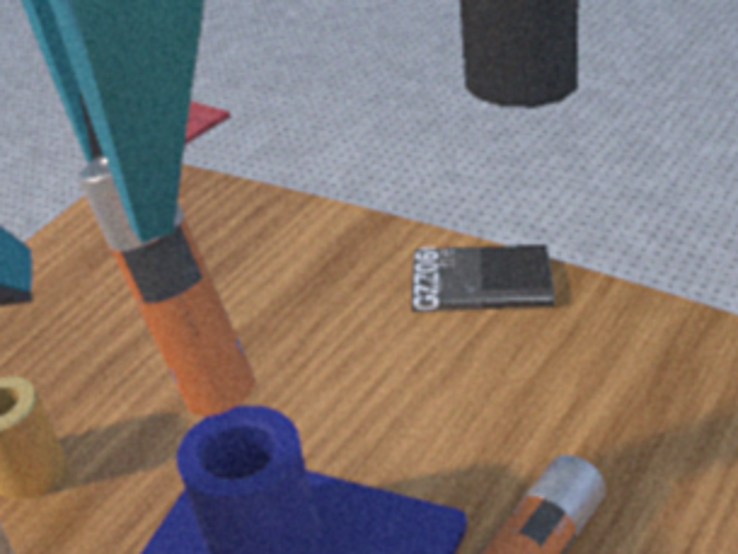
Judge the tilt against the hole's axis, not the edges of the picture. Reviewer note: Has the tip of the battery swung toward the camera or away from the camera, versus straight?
The tip has swung 11.4° toward the camera.
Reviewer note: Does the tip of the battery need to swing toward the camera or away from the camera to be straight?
The tip needs to swing 11.4° away from the camera.
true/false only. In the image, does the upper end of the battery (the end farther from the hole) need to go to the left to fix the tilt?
false
